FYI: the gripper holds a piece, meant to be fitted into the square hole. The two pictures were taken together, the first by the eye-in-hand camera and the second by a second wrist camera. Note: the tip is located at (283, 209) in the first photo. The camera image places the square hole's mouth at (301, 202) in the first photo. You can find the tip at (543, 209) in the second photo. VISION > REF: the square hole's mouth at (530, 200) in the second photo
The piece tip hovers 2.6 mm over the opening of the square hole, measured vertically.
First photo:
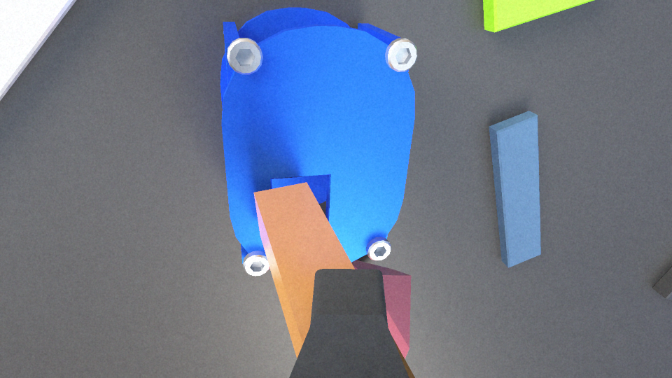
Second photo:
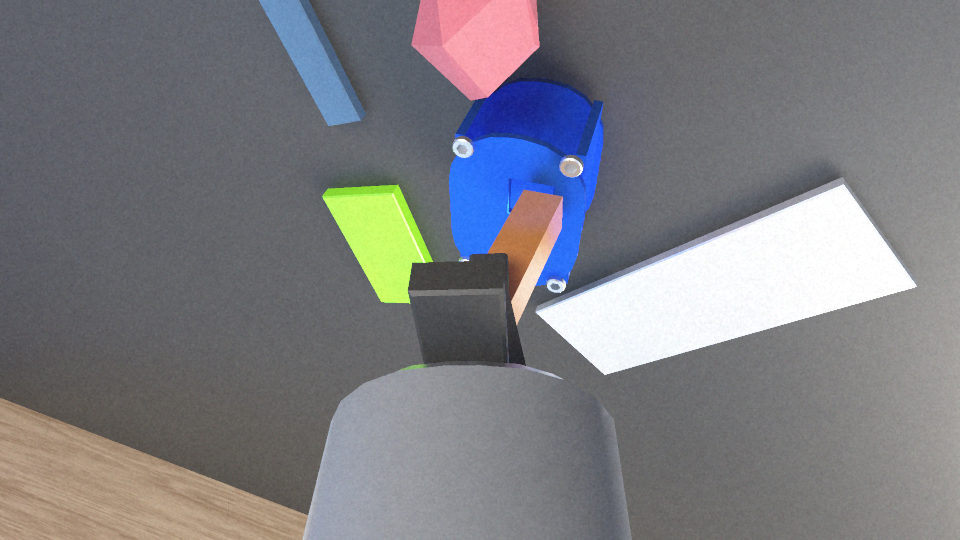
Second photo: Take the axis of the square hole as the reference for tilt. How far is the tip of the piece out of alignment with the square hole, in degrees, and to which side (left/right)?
5 degrees, right
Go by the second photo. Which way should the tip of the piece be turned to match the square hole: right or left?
Left
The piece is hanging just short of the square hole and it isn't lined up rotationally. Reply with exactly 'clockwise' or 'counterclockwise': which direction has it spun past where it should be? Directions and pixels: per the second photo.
counterclockwise
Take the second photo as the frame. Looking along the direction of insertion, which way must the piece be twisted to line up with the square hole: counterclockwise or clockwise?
clockwise
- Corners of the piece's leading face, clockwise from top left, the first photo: (253, 192), (306, 182), (309, 224), (260, 235)
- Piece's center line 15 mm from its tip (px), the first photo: (299, 249)
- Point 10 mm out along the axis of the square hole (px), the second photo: (522, 221)
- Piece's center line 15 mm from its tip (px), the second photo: (527, 240)
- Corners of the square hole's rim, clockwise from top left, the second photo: (509, 178), (553, 187), (550, 221), (508, 212)
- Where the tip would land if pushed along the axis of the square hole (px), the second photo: (545, 203)
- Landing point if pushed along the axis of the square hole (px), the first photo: (281, 203)
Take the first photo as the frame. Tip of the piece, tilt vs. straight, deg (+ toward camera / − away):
3°
